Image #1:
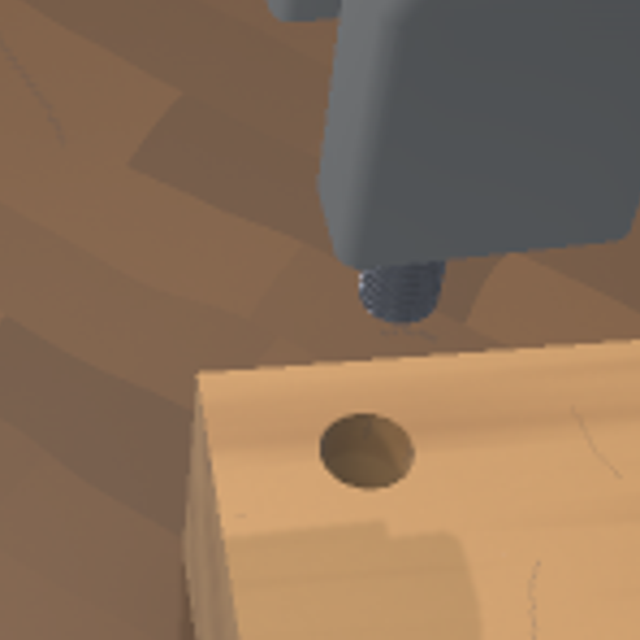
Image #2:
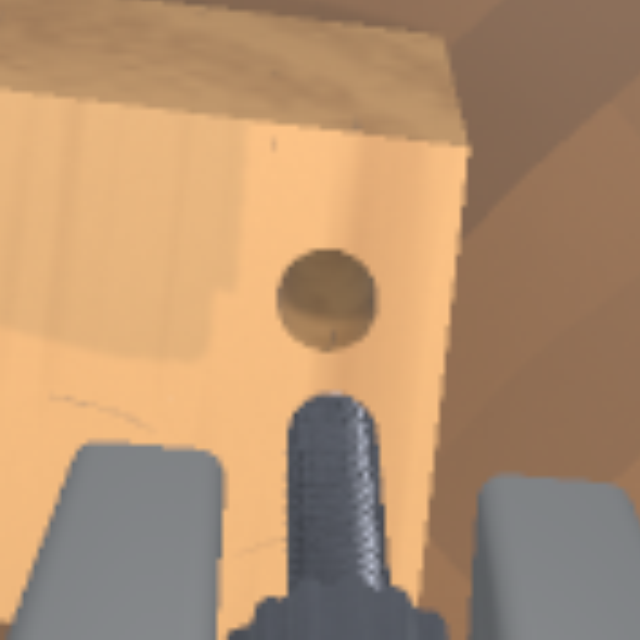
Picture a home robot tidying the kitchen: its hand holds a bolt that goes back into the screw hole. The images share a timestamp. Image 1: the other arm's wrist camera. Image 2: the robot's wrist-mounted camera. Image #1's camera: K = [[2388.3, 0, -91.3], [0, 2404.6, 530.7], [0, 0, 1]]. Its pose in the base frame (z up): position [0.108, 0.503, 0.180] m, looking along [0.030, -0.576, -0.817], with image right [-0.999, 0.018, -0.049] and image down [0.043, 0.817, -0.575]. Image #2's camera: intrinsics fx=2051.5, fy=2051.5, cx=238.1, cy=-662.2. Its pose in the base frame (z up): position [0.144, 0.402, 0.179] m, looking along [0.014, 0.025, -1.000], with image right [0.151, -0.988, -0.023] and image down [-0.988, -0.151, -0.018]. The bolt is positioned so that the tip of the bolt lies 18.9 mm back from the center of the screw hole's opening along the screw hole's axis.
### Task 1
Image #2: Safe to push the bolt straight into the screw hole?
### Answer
Yes. It's lined up and straight, so push it straight in.
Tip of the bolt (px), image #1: (398, 295)
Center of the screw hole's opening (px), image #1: (366, 451)
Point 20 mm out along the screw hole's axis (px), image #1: (396, 284)
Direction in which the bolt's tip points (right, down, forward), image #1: [0.04, 0.57, 0.82]
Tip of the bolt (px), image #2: (332, 435)
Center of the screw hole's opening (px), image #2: (327, 300)
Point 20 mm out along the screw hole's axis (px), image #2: (333, 440)
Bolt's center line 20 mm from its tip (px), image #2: (339, 626)
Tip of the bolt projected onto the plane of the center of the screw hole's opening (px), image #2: (326, 303)
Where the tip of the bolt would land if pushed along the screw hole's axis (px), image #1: (370, 451)
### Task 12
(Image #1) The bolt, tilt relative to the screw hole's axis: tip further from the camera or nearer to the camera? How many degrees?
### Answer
0°
